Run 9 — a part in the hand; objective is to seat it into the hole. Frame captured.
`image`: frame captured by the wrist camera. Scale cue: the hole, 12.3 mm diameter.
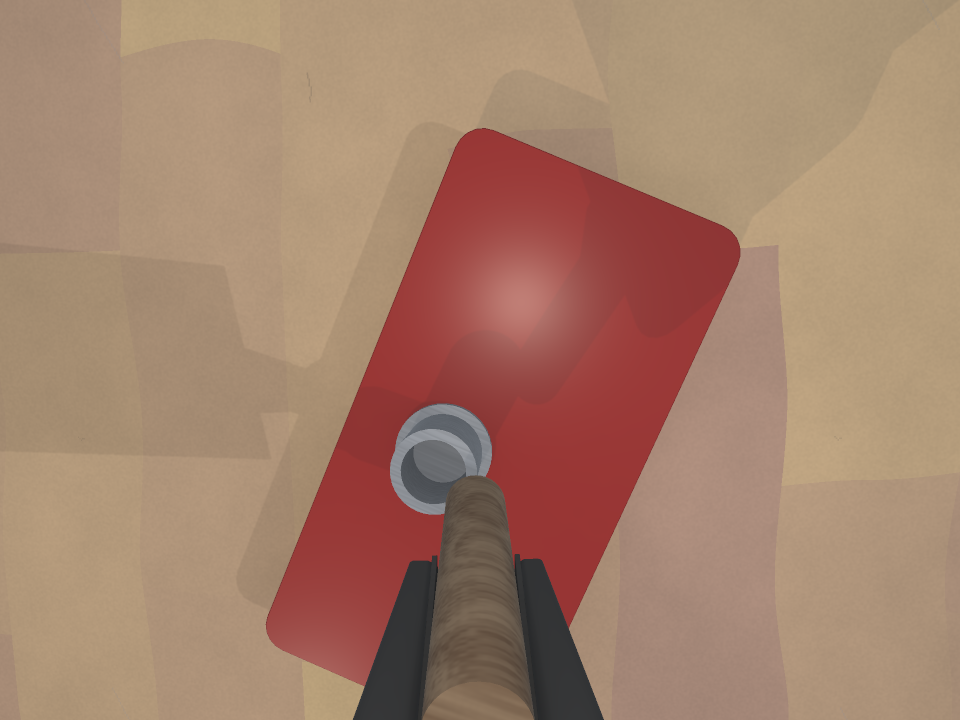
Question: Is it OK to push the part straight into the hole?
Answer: Not yet. Swing the part's rear end 5 degrees to the left, pivoting on its tip. Move the part 9.2 mm to the left and 1.7 mm toward the viewer. Then guide it straight in.
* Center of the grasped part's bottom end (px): (475, 503)
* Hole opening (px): (433, 472)
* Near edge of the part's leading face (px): (485, 476)
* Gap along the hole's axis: 3.5 mm
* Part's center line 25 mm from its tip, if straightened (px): (462, 560)
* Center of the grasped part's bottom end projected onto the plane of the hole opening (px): (476, 497)
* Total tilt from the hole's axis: 5 degrees
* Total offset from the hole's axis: 9.4 mm
